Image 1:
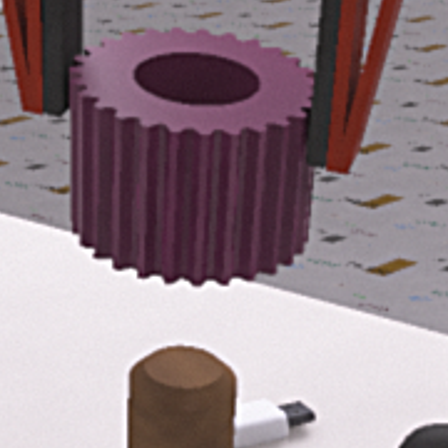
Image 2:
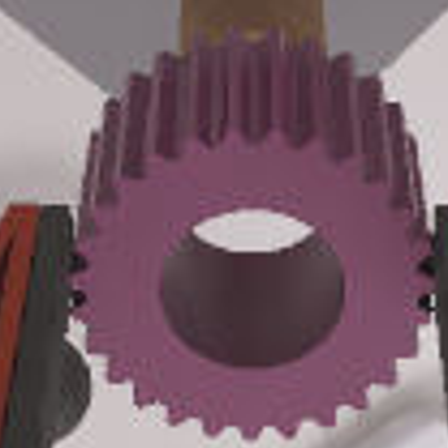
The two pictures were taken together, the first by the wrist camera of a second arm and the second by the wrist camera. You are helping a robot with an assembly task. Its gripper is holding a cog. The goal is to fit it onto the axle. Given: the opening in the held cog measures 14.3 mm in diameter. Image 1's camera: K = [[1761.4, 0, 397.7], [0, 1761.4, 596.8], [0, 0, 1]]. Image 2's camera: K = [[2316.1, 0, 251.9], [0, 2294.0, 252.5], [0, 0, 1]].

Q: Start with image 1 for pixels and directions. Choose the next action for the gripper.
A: It's lined up and straight, so push it straight on.
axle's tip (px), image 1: [183, 366]
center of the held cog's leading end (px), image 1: [190, 226]
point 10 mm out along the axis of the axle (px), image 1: [187, 296]
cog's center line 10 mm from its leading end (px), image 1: [193, 148]
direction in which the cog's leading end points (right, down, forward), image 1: [-0.12, 0.76, 0.63]
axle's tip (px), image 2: [252, 80]
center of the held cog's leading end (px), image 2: [252, 179]
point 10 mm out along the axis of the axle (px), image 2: [252, 129]
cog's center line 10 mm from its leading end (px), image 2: [252, 237]
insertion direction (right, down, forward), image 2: [0.00, -0.50, 0.87]
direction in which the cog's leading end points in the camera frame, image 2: [0.00, -0.50, 0.87]
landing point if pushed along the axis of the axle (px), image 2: [252, 78]
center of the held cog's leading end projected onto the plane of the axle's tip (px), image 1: [184, 366]

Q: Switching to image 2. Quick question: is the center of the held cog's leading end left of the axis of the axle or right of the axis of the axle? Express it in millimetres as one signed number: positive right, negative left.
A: 0.0
